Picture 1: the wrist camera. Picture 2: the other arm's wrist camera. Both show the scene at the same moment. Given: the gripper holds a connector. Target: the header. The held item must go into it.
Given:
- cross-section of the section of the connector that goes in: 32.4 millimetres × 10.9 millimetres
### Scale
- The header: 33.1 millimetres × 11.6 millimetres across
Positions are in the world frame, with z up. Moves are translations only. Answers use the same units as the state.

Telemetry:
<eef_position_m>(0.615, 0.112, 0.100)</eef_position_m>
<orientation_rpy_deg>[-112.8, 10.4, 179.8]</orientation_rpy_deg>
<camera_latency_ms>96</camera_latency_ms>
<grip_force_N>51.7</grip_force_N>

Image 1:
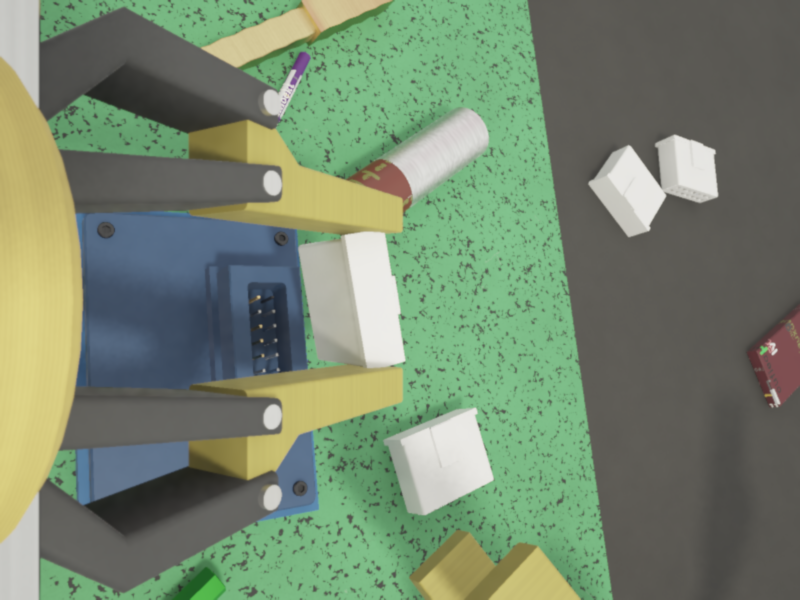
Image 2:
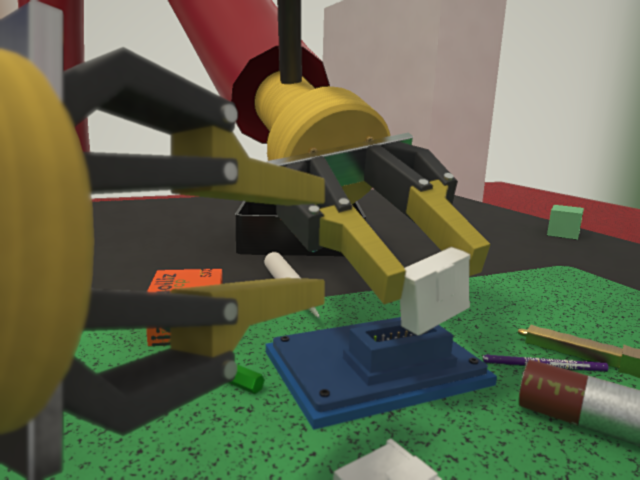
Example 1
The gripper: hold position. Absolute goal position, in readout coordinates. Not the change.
(0.615, 0.112, 0.100)

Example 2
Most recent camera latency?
96 ms
